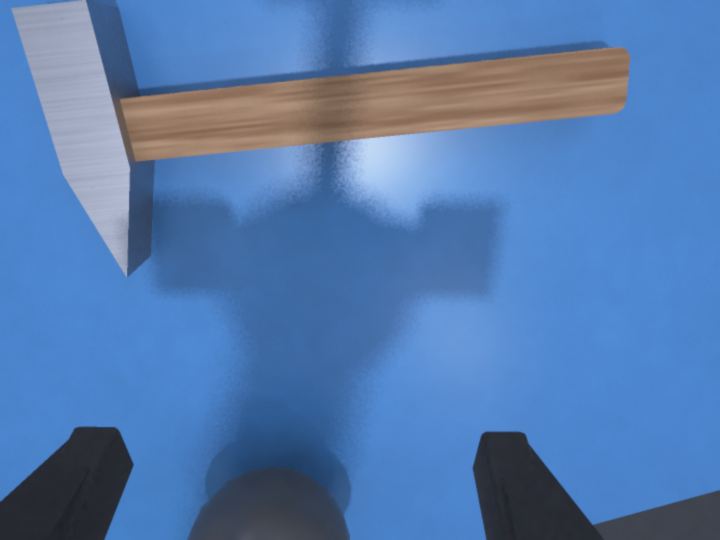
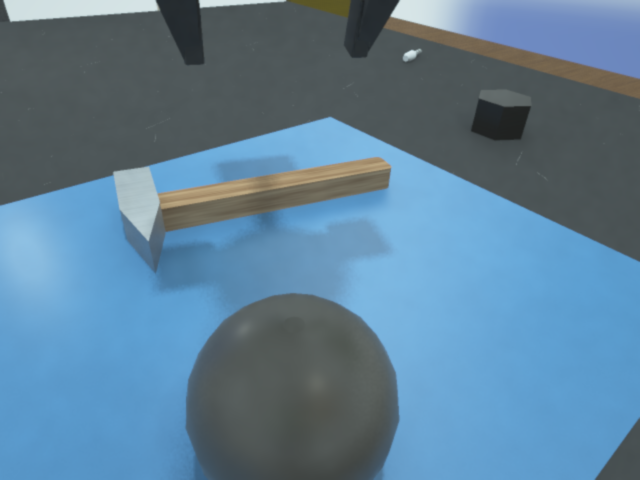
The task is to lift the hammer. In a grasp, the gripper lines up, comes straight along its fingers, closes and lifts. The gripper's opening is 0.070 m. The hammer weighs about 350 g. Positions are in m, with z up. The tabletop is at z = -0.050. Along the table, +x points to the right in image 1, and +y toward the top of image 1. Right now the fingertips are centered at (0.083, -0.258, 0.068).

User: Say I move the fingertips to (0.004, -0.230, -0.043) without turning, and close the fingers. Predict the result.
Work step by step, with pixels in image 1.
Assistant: Open fingertips: (29, 187) and (213, 190)
Their height above the table: 0.007 m
Way in: clear.
The fingers overlap it by 0.019 m from their tips.
Width at the pads: 0.020 m
Once gripped, the pads press on it about 15° from head-on.
Weight: about 350 g
Center of mass: (130, 121)
The pads can hold that.
Answer: It's held firmly, and lifts cleanly.

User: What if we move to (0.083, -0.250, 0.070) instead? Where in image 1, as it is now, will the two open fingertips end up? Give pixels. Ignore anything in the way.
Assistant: (114, 418) and (479, 422)

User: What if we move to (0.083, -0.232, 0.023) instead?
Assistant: (182, 248) and (448, 252)
